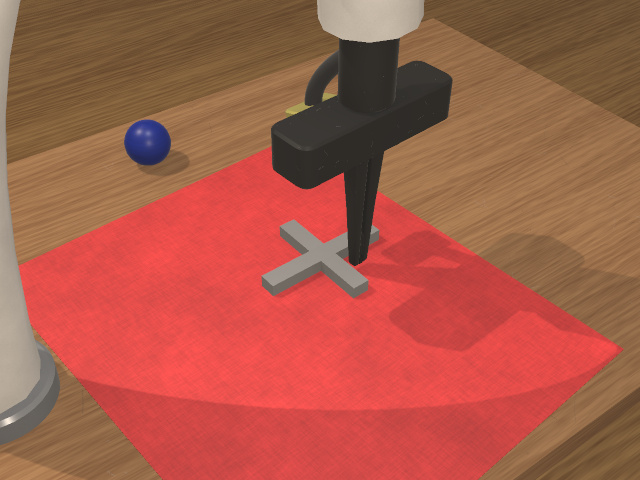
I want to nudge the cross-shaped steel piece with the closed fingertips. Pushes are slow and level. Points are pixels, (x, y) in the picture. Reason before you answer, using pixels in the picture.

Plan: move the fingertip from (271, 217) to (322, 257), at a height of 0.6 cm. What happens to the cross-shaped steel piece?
Center of mass: (322, 257)
The line of the push goes through the center of mass.
That leaves almost no lever to turn it.
Answer: It slides along with almost no turn.
